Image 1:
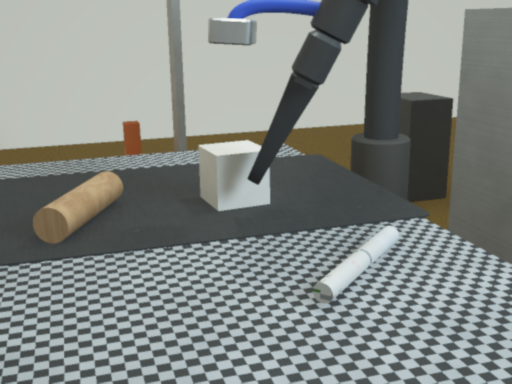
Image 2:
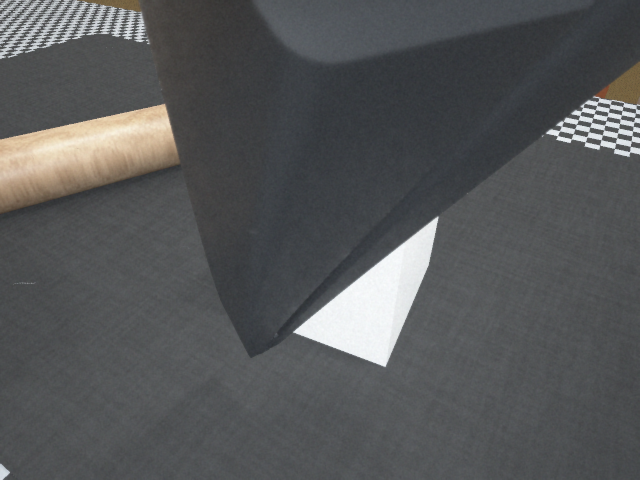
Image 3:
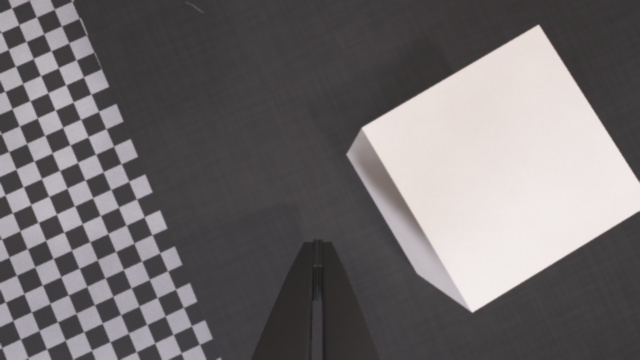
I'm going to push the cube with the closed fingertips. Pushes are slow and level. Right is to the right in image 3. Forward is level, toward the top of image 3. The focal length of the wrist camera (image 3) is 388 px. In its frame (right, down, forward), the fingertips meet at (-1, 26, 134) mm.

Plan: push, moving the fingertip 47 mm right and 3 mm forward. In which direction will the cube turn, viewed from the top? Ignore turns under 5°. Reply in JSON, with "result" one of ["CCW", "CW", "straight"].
{"result": "CCW"}

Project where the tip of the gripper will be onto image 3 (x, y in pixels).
(454, 246)

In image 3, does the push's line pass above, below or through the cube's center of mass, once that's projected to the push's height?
Below it
